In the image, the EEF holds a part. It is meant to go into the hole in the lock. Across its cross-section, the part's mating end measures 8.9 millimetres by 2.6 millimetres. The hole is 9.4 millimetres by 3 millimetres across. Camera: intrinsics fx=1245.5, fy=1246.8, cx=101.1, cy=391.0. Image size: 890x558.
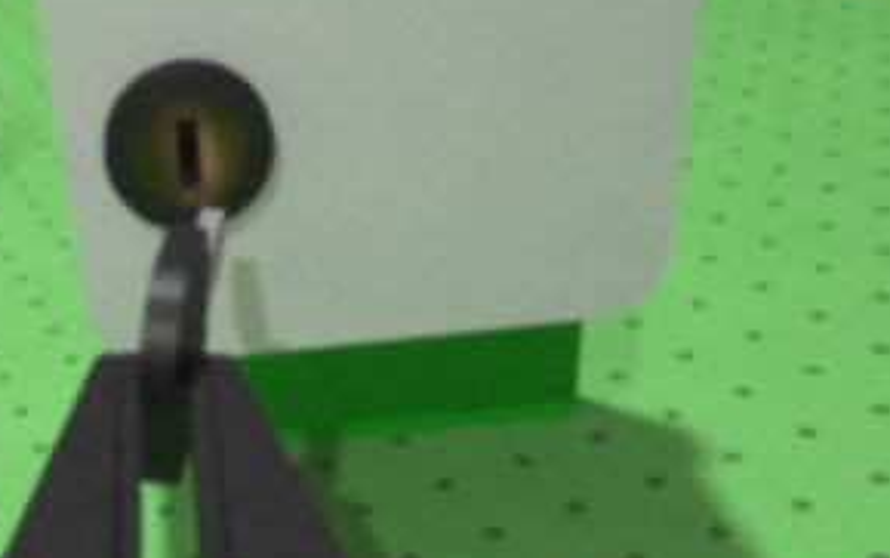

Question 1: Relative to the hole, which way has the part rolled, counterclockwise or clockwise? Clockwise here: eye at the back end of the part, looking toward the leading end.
Clockwise
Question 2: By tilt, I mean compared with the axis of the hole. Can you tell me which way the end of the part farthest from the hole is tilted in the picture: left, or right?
Left
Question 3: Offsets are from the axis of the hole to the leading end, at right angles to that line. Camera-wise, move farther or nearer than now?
Nearer
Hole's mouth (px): (189, 153)
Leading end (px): (215, 231)
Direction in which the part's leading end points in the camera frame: [0.21, -0.53, 0.82]
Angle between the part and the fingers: 11 deg
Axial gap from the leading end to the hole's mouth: 6.6 mm
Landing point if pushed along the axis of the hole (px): (212, 211)
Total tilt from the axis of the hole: 11 deg
